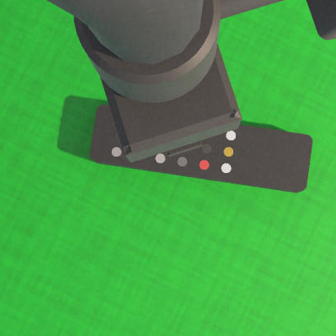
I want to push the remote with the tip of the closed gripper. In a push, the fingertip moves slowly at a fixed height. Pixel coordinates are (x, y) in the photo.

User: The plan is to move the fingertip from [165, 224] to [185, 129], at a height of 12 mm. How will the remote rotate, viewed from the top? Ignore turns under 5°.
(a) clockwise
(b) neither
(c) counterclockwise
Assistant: a
